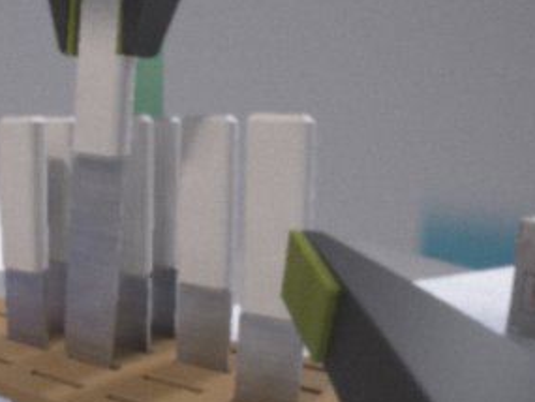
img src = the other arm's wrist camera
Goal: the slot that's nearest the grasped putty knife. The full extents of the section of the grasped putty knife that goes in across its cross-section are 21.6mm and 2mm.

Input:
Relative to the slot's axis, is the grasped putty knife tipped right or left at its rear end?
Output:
right
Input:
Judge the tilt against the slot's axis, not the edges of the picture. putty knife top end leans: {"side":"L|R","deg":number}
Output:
{"side":"R","deg":4}
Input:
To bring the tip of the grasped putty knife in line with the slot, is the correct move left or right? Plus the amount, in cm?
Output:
0.3 cm right
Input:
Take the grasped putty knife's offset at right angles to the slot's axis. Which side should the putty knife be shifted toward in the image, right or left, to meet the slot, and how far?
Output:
Right, 3 mm
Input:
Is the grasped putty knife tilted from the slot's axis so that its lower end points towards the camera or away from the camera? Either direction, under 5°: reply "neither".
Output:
neither
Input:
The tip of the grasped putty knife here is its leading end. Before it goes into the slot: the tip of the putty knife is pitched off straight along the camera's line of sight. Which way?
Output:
Away from the lens
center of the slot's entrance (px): [93, 361]
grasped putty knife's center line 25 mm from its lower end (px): [90, 297]
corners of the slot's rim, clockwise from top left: [66, 356], [73, 353], [122, 367], [115, 370]
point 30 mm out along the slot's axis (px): [93, 283]
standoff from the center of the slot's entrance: 0.1 cm
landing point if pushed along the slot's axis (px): [86, 363]
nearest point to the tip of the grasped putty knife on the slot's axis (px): [93, 358]
